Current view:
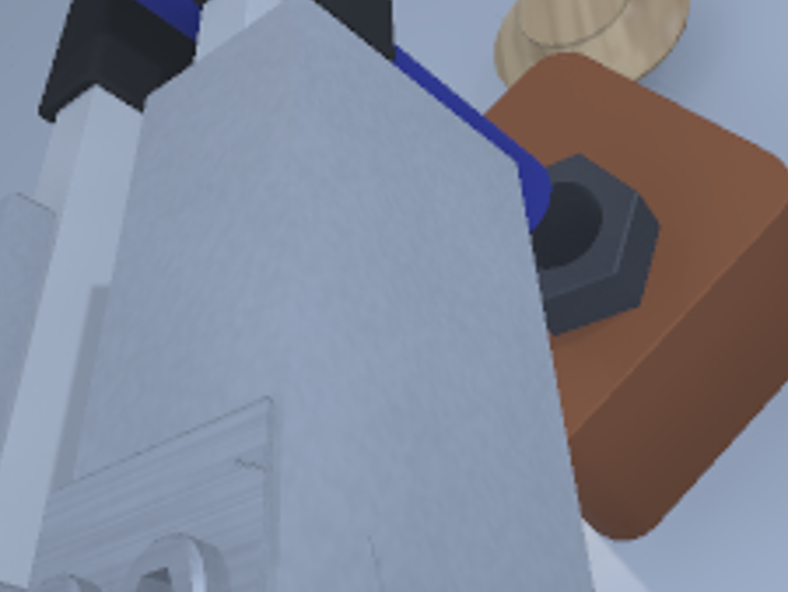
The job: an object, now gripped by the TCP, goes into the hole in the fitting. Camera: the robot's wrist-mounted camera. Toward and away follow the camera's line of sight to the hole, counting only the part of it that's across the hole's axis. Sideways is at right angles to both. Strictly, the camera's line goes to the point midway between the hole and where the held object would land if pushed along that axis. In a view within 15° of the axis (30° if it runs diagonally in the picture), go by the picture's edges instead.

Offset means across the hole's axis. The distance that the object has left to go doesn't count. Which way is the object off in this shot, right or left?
It's off to the left.

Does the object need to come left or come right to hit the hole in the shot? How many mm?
Right, 3.2 mm

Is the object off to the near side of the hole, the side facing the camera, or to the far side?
near

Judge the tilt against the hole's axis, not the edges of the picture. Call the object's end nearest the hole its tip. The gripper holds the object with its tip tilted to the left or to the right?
The tip is tilted to the right.

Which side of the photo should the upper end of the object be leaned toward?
The right.

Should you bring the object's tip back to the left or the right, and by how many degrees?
The left, 11°
